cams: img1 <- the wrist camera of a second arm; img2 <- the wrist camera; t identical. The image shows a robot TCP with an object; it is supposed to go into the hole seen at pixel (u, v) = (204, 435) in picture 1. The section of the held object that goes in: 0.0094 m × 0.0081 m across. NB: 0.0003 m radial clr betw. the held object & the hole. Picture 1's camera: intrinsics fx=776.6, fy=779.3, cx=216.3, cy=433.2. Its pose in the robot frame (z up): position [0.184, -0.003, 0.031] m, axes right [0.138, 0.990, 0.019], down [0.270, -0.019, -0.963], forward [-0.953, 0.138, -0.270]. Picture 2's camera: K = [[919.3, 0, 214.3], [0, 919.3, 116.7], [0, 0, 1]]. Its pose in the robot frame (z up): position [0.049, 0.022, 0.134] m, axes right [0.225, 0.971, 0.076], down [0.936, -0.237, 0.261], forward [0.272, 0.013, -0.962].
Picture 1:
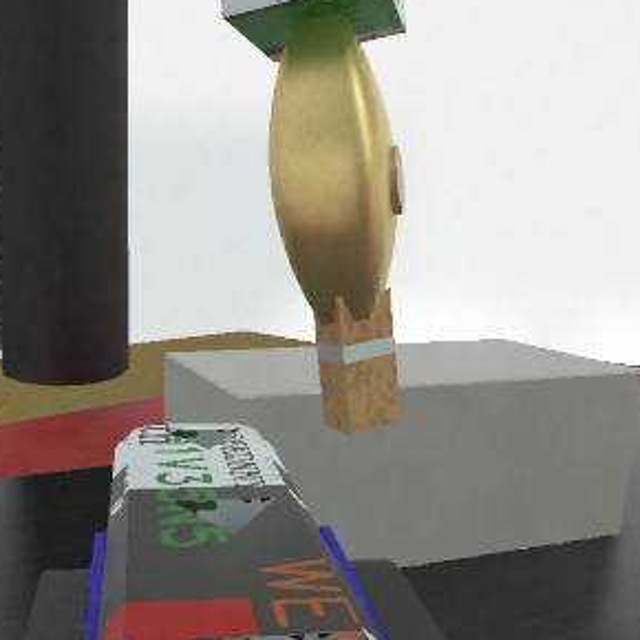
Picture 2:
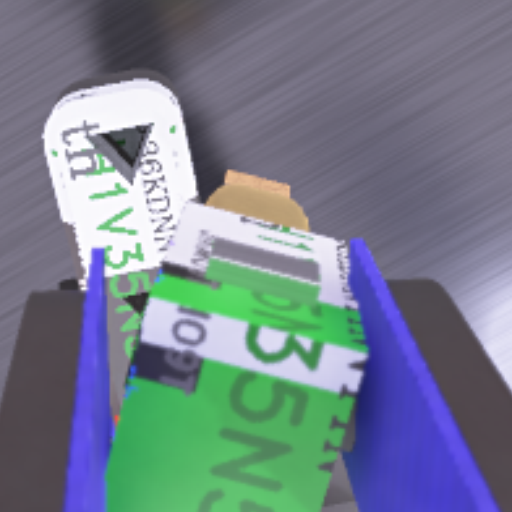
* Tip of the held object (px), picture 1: (358, 427)
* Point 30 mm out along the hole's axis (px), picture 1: (205, 195)
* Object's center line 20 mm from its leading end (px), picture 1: (342, 257)
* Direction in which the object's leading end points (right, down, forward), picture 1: [0.12, 0.98, 0.18]
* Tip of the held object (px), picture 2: (254, 193)
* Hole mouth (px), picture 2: (123, 148)
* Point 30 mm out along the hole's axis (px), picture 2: (115, 224)
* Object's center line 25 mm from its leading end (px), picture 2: (247, 249)
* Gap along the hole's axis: 3.5 mm
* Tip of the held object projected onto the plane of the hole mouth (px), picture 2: (251, 186)
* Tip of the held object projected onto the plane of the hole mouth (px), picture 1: (357, 455)

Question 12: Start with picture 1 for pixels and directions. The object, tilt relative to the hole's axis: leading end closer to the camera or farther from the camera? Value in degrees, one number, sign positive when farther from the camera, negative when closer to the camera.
-4.6

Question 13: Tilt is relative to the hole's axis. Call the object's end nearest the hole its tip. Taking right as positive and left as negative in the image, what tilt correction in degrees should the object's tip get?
-7.9°

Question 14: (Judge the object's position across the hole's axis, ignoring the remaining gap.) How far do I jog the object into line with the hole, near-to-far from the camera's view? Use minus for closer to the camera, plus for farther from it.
+6.4 mm

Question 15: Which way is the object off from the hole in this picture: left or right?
right

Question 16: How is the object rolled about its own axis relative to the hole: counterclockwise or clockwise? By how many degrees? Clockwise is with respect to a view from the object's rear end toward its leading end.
24.4° clockwise

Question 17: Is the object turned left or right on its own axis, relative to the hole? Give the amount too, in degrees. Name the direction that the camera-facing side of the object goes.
24.4° left

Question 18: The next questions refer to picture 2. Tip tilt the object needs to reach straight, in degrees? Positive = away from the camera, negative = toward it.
-5.4°

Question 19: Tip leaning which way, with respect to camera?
Away from the camera.

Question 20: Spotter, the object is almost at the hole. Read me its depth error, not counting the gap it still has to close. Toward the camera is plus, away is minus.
-8.3 mm

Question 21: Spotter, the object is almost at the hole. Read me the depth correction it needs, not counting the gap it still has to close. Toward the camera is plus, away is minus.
+8.3 mm
